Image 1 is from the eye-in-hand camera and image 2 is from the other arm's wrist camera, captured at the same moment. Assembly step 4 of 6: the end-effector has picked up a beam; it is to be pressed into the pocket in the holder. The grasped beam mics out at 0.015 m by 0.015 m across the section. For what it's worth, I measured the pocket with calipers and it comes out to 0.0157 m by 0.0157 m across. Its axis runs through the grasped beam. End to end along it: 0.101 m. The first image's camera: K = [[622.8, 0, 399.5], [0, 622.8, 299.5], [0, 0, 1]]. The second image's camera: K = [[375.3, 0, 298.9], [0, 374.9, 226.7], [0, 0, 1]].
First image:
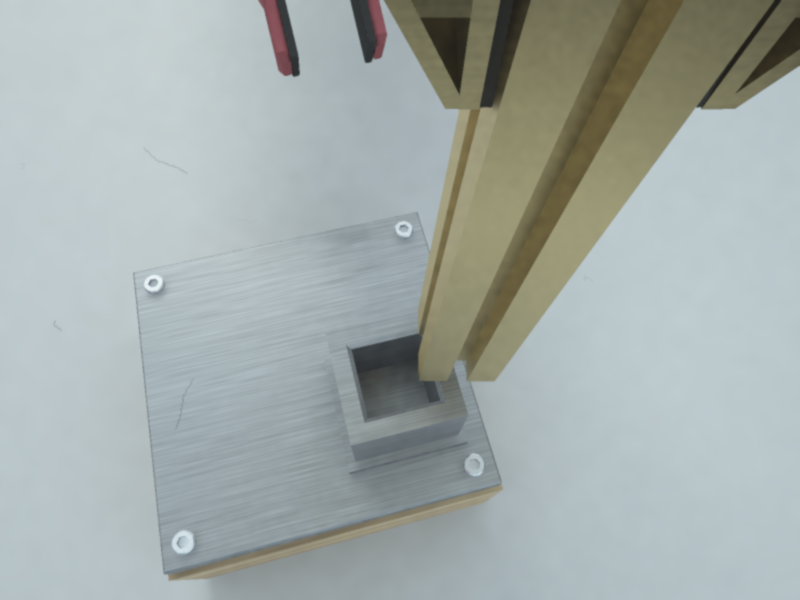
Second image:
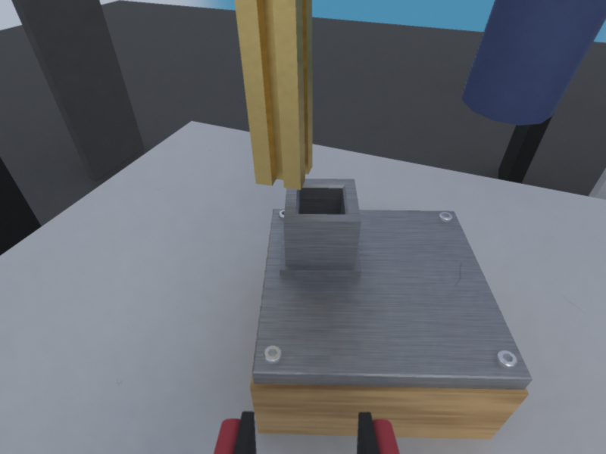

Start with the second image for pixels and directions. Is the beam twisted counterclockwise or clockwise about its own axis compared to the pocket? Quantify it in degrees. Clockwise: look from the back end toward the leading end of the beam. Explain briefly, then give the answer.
Across its leading end, its midline runs from (263, 172) to (306, 177)
Matched to the pocket, that would run from (262, 174) to (307, 174)
So it's rolled about 15° clockwise
Answer: Clockwise, 15°
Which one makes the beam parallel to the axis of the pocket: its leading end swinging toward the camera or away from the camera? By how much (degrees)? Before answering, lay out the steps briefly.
Leading end at (285, 174)
30 mm back along its center line: (279, 82)
If it were straight, that would be at (282, 83)
The difference has a component of 1.0 px away from the camera
At about 1.3 px/mm, that's 1.0 / 1.3 = 0.8 mm
Its back end leans asin(0.8 / 30) = 2° that way, so its leading end points toward the camera
Answer: Away, 2°
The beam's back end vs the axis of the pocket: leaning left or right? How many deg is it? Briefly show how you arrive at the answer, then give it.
Leading end at (285, 174)
30 mm back along its center line: (279, 82)
If it were straight, that would be at (282, 83)
The difference has a component of 2.5 px left
At about 3.56 px/mm, that's 2.5 / 3.56 = 0.7 mm
Its back end leans asin(0.7 / 30) = 1° that way, so its leading end points right
Answer: Left, 1°
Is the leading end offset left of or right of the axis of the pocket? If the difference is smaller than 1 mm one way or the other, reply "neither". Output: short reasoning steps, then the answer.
Leading end at (285, 174), pocket at (321, 198)
Gap along the axis ≈ 9.6 mm
Pushed straight in, it lands at (285, 198)
Its miss has a component of 35.7 px left
Scale that way ≈ 2.87 px/mm
Offset = 35.7 / 2.87 = 12.4 mm
Answer: Left
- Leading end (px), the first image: (455, 344)
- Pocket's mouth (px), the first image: (395, 373)
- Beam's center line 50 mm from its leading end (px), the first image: (506, 222)
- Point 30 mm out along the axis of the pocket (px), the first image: (397, 322)
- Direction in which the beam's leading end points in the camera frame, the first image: [-0.05, 0.38, 0.92]
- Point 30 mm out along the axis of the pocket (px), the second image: (325, 116)
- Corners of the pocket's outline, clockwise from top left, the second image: (299, 185), (342, 185), (345, 212), (298, 212)
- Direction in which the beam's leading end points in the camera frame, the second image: [0.03, 0.78, 0.63]
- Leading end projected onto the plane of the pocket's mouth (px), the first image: (451, 359)
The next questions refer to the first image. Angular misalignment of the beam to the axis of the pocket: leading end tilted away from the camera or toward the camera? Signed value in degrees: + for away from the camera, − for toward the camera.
+1
